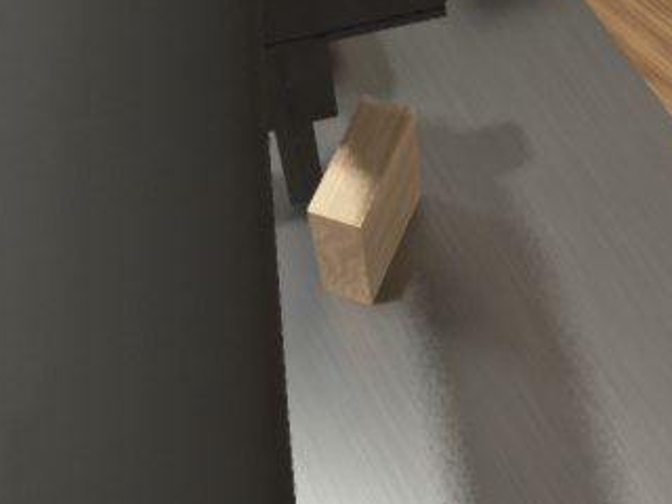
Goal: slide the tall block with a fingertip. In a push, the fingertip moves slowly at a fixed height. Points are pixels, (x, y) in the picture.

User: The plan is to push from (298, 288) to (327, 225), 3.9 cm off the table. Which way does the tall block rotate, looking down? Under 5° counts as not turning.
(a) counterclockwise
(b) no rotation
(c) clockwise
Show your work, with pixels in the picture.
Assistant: In the picture, it goes mostly up.
The center of mass is at (367, 202). Projected to the push's height, it's at (366, 196).
The push's line passes left of the center of mass.
Pushing up, left of the center of mass, turns it clockwise.
Answer: c
